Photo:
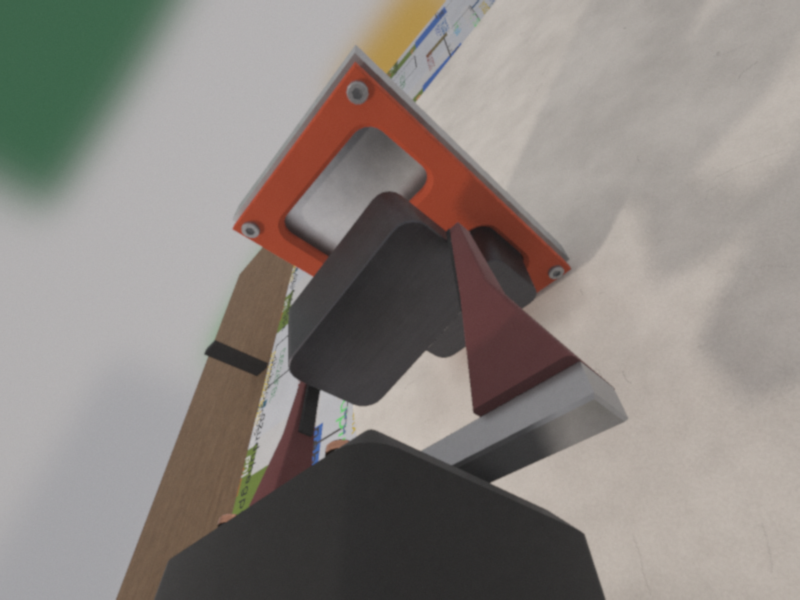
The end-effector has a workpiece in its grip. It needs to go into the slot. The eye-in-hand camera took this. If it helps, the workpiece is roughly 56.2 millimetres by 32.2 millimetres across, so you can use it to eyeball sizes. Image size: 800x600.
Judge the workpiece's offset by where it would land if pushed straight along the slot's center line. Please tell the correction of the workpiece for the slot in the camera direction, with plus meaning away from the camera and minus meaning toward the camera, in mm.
-5.2 mm
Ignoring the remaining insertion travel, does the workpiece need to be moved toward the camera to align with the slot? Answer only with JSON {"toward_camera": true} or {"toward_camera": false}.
{"toward_camera": true}
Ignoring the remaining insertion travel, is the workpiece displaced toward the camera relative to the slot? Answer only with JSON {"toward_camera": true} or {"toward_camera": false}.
{"toward_camera": false}
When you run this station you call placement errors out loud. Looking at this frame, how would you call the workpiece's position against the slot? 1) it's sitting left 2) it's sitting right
2
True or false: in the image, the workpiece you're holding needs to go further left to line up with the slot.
True
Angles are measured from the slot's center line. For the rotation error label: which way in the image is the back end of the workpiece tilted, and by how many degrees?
Right, 9°
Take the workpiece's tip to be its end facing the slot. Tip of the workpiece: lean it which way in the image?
Right
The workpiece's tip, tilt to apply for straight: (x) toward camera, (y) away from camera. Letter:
x
